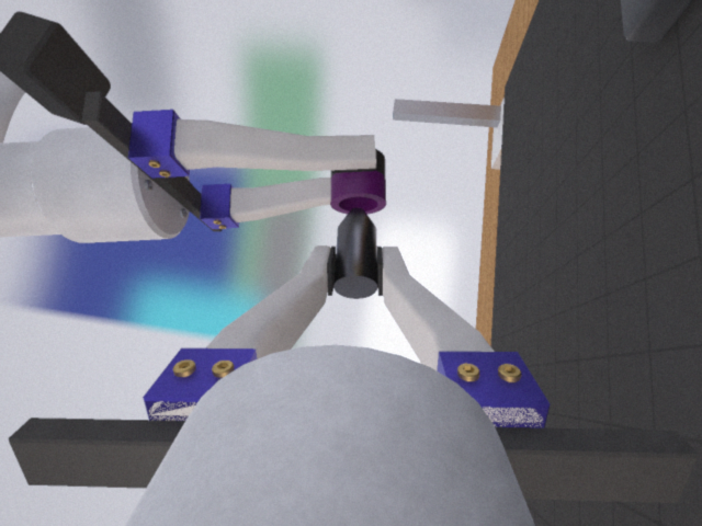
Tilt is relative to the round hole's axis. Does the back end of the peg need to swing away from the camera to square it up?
Yes

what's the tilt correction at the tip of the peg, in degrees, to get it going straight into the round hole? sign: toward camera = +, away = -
+21°

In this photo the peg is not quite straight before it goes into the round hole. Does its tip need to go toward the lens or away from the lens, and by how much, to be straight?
Toward the lens, 21°

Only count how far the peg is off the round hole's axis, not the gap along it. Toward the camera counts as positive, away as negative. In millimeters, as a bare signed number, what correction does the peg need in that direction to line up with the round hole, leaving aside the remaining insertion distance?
-5.7

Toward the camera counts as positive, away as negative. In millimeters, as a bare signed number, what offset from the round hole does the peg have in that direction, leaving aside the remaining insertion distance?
5.7

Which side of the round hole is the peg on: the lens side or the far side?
the lens side
